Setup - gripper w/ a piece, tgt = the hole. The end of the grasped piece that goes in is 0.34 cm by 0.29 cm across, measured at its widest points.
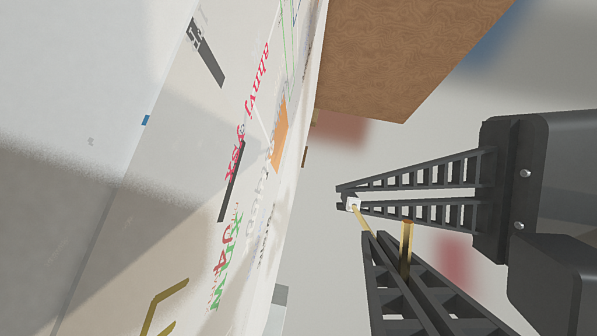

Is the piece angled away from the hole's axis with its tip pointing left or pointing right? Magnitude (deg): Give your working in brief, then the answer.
Tip at [353, 207]
20 mm back along its center line: [362, 221]
If it were straight, that would be at [362, 220]
The difference has a component of 0.2 px right
At about 1.79 px/mm, that's 0.2 / 1.79 = 0.1 mm
Its tail end leans asin(0.1 / 20) = 0° that way
So: 0°
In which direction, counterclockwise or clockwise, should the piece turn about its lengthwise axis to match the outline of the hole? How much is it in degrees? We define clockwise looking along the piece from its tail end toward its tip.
Hard to tell from this view: probably between 36° clockwise and 13° counterclockwise. A closer look or another angle would help.
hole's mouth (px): [354, 206]
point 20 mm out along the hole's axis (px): [362, 219]
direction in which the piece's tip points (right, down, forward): [0.03, -0.19, 0.98]
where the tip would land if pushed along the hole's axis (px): [352, 205]
